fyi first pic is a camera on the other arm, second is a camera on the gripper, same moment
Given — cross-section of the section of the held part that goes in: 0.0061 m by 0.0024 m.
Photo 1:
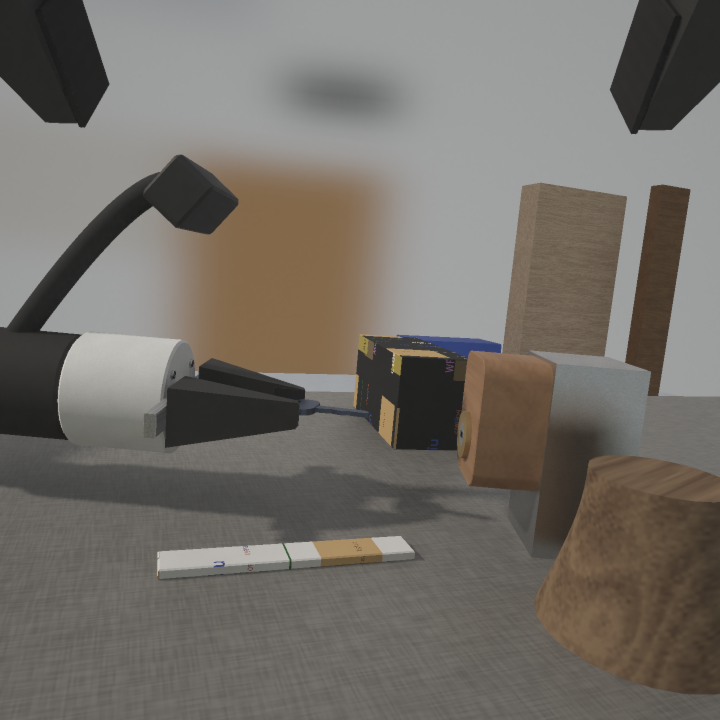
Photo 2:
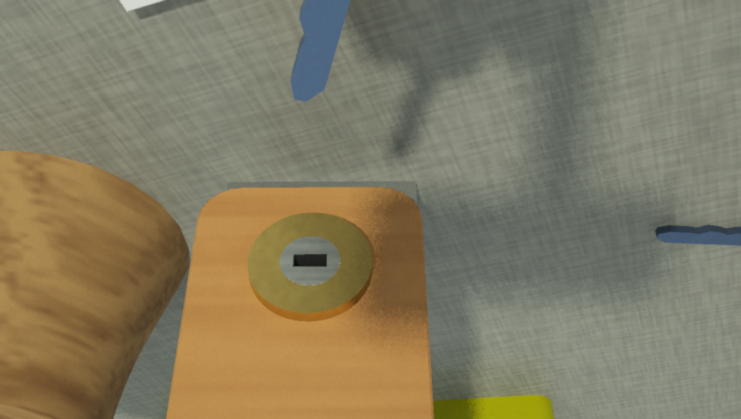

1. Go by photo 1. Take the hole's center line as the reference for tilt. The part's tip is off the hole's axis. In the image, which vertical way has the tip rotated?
Down

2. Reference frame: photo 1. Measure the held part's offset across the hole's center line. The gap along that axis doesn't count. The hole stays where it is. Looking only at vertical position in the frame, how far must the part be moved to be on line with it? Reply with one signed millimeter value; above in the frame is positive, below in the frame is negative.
-6 mm

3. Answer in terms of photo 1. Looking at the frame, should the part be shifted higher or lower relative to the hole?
Lower

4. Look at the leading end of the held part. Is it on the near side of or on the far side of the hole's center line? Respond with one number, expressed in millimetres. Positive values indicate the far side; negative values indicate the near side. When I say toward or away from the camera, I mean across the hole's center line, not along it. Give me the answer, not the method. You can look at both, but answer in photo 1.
0

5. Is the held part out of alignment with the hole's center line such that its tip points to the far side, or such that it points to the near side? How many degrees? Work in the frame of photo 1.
15° to the near side

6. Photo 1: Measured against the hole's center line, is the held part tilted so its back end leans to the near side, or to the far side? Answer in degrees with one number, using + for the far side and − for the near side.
15
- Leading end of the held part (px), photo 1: (368, 414)
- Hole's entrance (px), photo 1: (461, 434)
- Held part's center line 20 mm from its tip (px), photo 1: (332, 410)
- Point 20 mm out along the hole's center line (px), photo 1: (423, 430)
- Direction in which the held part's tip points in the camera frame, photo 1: [0.97, 0.09, -0.25]
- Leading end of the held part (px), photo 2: (300, 95)
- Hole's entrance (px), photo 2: (310, 260)
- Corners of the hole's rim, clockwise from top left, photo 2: (293, 254), (327, 254), (326, 266), (292, 266)
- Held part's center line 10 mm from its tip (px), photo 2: (314, 43)
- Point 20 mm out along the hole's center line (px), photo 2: (304, 194)
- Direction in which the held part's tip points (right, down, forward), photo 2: [-0.25, 0.64, 0.73]
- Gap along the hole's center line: 50 mm
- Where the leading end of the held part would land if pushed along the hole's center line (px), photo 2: (316, 284)
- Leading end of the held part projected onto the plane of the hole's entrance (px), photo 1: (462, 422)
